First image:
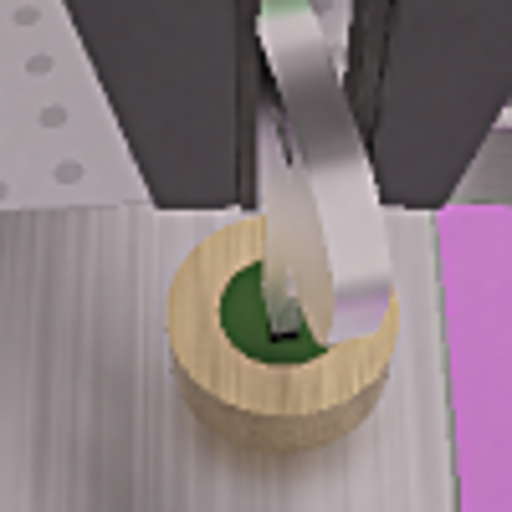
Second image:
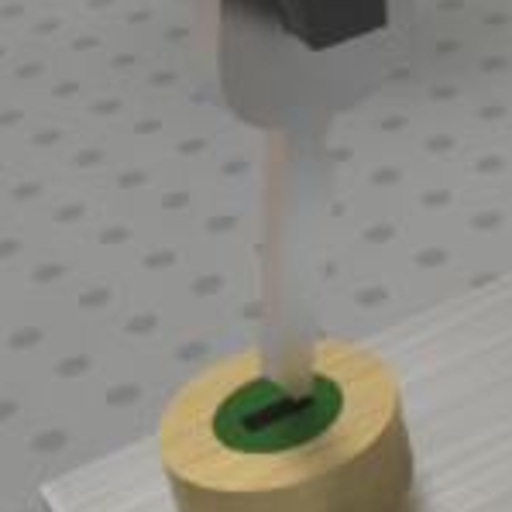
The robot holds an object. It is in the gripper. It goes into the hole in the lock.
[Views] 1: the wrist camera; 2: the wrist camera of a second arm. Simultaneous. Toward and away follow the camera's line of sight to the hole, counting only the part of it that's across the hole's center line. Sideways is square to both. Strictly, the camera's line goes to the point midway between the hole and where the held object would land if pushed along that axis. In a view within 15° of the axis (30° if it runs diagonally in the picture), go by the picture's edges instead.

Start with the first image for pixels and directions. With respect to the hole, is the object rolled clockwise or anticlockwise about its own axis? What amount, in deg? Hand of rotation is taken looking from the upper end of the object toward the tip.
Anticlockwise, 16°
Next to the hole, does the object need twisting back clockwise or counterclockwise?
clockwise
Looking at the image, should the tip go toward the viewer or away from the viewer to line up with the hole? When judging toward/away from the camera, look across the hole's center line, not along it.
Away
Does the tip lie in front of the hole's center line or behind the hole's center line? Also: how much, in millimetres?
In front, 2.1 mm
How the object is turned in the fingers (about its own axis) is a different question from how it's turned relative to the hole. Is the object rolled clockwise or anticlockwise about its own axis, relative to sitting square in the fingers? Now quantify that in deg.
Anticlockwise, 16°
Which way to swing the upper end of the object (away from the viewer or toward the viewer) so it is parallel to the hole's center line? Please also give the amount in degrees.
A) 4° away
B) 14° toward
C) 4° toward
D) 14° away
D
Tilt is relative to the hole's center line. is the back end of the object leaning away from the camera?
no
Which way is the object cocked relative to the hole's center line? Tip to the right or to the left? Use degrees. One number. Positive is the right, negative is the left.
-1
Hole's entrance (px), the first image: (282, 310)
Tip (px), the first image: (284, 322)
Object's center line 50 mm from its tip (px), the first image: (312, 121)
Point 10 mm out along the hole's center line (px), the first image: (285, 259)
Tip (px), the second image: (295, 391)
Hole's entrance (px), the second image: (278, 411)
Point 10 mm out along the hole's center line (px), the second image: (256, 331)
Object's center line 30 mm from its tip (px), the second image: (304, 115)
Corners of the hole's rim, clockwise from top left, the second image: (237, 419), (305, 389), (318, 403), (250, 434)
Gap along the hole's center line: 1.3 mm
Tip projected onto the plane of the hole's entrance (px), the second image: (297, 402)
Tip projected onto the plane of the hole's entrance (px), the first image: (283, 328)
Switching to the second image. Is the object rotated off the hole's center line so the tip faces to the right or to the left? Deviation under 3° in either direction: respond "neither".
Left
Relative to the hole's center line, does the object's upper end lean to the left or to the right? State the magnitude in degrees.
Right, 14°
